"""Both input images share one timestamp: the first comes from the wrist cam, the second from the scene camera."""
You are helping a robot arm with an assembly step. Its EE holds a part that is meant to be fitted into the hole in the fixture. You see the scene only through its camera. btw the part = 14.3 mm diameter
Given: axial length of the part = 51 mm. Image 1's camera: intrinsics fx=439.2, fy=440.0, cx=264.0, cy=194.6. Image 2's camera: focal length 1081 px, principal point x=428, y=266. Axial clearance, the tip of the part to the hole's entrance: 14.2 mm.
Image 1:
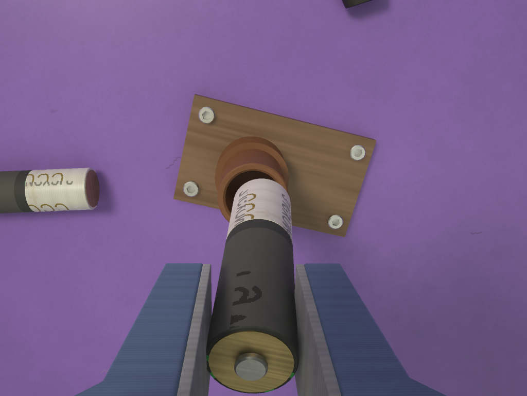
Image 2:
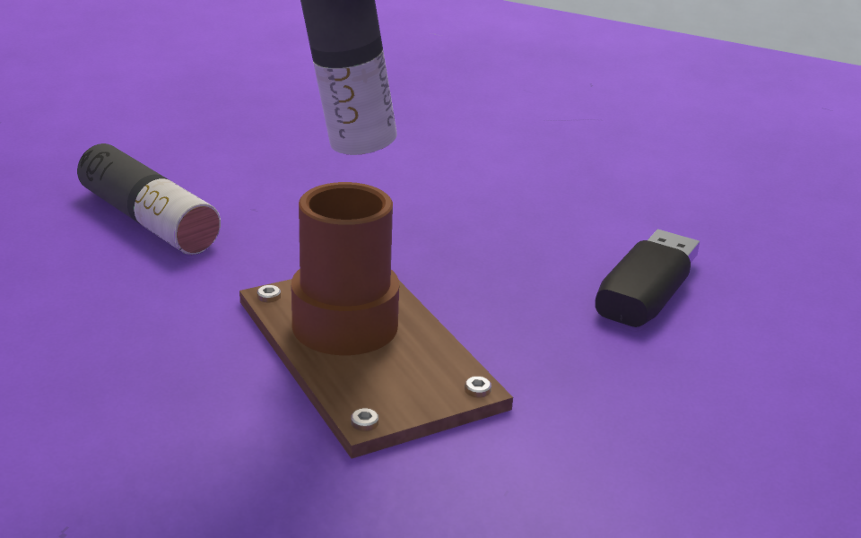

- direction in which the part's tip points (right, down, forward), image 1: [0.03, -0.46, 0.89]
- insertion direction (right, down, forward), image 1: [-0.04, -0.30, 0.95]
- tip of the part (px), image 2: x=363, y=140
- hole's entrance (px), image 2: x=345, y=201
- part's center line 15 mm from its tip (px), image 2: x=351, y=74
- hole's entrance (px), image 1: x=253, y=198

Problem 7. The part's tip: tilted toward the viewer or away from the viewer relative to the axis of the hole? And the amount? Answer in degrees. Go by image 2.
3° away
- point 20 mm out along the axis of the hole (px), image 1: x=254, y=224

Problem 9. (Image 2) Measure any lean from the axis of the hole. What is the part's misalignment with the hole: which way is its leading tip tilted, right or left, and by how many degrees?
Right, 10 degrees

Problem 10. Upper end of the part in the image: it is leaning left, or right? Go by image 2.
left
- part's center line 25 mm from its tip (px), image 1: x=257, y=263
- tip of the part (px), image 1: x=262, y=203
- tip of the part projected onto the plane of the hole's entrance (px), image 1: x=260, y=187
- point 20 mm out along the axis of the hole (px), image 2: x=346, y=114
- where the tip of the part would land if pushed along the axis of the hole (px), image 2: x=363, y=200

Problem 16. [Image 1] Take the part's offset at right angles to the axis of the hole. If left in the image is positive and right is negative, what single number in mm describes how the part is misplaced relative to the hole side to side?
-2.2 mm

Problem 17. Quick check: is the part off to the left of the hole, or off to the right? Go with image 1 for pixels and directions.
It's off to the right.

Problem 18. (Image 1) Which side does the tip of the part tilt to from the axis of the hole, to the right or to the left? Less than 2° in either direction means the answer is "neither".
right

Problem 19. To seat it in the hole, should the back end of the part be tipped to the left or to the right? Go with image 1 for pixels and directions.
right
